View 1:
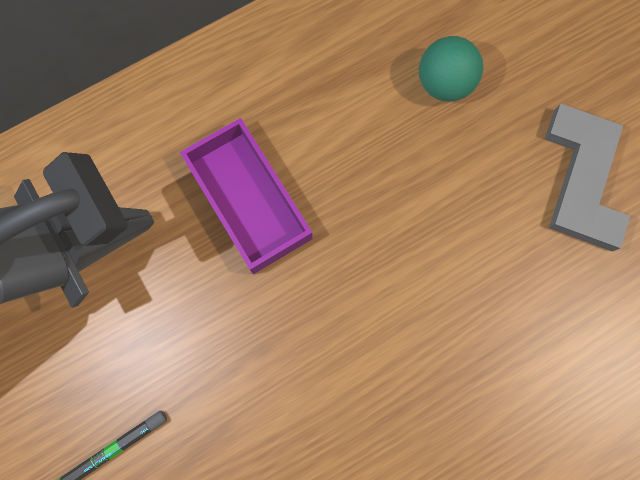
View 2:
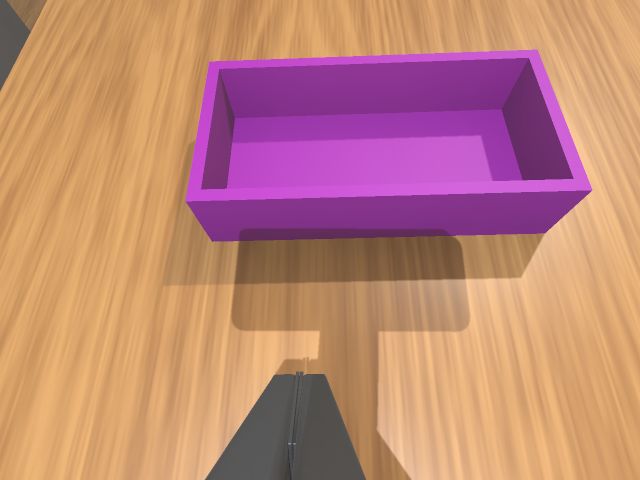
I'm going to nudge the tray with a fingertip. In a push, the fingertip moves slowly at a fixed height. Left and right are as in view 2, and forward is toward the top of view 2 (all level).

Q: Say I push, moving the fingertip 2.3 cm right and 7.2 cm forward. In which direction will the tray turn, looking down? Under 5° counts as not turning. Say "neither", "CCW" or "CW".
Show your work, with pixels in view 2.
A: The push goes from [300, 390] to [372, 163].
In view 2, it goes mostly up.
The center of mass is at [373, 152]. Projected to the push's height, it's at [374, 144].
The push's line passes through the center of mass.
Pushing up, through the center of mass, slides it with almost no turn.
Answer: neither
